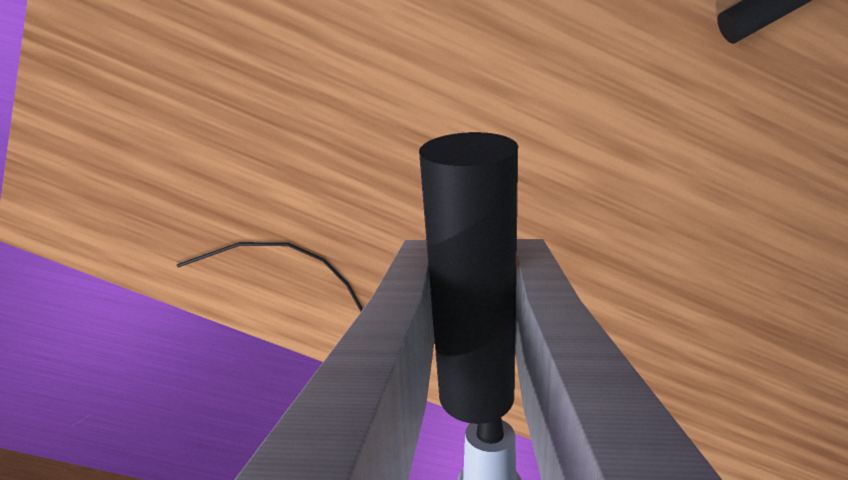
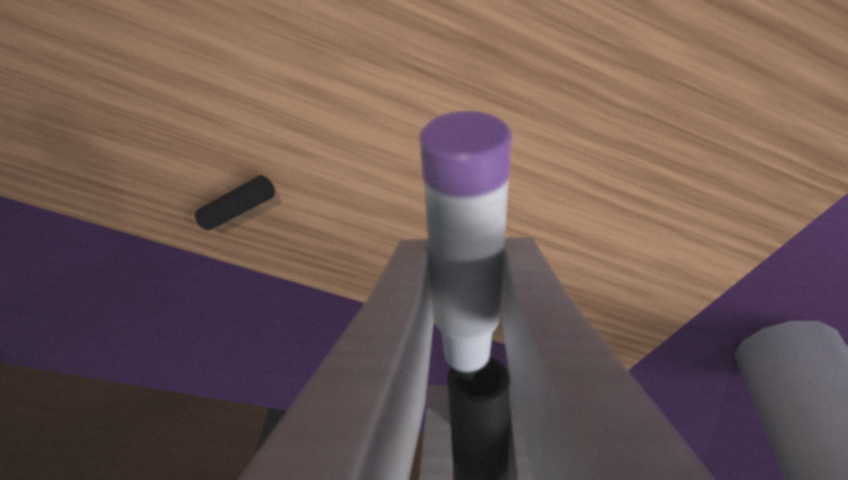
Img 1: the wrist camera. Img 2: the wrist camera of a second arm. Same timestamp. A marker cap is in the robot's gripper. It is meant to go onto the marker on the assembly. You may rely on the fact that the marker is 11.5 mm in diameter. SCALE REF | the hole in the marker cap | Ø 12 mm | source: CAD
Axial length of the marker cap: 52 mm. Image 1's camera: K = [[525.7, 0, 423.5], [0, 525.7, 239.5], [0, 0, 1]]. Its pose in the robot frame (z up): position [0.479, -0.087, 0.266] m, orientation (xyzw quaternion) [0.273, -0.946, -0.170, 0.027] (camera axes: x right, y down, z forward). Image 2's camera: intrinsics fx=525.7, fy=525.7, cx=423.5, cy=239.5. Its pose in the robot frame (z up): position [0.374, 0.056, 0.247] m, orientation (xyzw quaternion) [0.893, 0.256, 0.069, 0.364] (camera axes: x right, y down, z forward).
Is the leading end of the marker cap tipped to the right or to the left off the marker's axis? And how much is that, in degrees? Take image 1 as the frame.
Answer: Right, 1°
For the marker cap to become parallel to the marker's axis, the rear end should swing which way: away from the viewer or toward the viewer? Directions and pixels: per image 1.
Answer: Away
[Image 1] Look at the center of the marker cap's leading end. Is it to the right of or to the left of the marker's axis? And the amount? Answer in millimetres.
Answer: Left, 2.8 mm
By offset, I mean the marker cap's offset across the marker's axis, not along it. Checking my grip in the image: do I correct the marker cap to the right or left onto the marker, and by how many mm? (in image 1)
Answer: Right, 2.8 mm
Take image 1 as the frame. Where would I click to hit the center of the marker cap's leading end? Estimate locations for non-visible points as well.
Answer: (476, 395)
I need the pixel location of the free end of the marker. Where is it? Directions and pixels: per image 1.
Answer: (490, 399)
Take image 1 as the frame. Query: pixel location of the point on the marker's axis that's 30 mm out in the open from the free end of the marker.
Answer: (491, 264)
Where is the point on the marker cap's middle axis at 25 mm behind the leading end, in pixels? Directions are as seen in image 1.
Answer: (473, 293)
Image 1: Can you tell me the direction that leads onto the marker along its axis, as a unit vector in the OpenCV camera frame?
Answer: [0.04, 0.93, 0.36]
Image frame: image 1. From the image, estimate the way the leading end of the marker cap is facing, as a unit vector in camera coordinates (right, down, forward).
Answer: [0.07, 0.87, 0.49]
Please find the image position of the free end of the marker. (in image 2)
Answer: (466, 373)
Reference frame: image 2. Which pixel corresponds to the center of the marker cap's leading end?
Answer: (478, 377)
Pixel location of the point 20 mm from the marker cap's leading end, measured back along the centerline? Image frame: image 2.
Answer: (479, 429)
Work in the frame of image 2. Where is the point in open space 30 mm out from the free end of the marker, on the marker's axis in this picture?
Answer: (467, 436)
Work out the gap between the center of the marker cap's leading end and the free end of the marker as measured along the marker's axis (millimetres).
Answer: 1.2 mm
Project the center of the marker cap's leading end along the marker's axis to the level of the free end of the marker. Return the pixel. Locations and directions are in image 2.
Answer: (478, 374)
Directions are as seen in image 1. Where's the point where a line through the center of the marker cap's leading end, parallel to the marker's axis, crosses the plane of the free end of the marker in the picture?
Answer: (476, 399)
